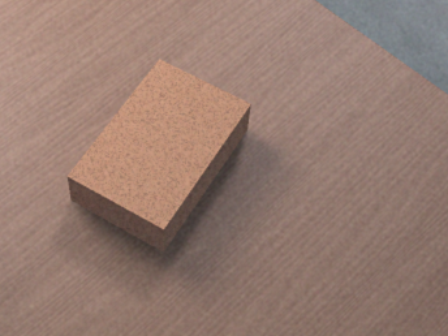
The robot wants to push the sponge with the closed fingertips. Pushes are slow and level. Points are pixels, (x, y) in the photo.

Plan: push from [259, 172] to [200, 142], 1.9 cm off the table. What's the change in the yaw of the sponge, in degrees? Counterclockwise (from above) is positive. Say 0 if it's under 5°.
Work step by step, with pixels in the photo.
In the photo, it goes mostly left.
The center of mass is at [161, 151]. Projected to the push's height, it's at [161, 146].
The push's line passes above the center of mass.
Pushing left, above the center of mass, turns it counterclockwise.
Answer: 13
